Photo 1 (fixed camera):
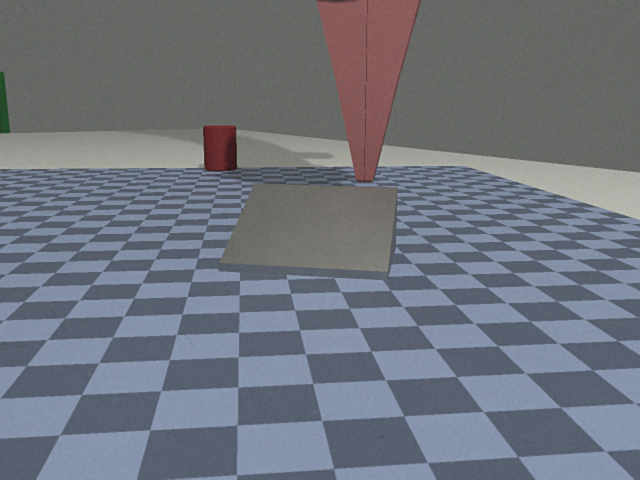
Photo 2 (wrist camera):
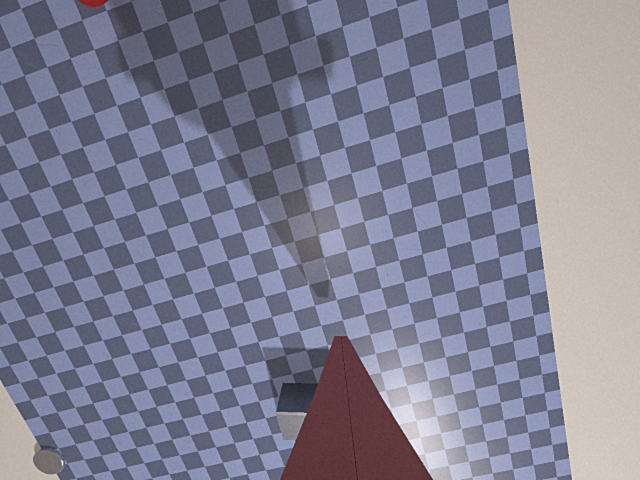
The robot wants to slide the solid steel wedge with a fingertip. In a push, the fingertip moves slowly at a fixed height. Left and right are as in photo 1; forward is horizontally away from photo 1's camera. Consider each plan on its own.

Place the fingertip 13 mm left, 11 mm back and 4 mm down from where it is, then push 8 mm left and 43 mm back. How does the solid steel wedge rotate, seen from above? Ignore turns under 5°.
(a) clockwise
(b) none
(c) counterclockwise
b

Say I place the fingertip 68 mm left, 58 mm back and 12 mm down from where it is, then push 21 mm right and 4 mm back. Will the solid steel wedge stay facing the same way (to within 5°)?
Yes

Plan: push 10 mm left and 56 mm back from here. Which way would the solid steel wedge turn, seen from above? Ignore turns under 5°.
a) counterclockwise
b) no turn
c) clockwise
c

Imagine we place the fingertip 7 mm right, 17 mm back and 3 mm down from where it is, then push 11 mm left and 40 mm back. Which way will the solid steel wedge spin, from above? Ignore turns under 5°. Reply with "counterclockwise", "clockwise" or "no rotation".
clockwise

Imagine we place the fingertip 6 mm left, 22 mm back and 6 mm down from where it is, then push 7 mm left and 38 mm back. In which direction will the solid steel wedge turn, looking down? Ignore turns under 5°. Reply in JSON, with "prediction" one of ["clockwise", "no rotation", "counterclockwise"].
{"prediction": "clockwise"}

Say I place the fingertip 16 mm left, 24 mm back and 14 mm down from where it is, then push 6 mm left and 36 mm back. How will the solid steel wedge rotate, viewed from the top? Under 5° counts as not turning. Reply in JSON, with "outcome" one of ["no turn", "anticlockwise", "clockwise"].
{"outcome": "no turn"}

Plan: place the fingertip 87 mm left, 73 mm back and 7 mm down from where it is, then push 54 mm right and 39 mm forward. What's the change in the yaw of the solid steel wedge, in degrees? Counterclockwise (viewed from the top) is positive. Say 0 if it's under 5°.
-30

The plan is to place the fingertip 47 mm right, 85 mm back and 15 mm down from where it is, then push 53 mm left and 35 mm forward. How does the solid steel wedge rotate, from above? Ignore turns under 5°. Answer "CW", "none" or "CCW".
CCW

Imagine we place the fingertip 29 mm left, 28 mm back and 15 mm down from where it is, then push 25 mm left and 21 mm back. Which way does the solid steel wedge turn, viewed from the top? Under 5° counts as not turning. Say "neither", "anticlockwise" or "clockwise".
anticlockwise

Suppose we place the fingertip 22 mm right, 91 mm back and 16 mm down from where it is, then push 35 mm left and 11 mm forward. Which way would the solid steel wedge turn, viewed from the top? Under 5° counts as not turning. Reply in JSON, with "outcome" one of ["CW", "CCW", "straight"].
{"outcome": "CW"}
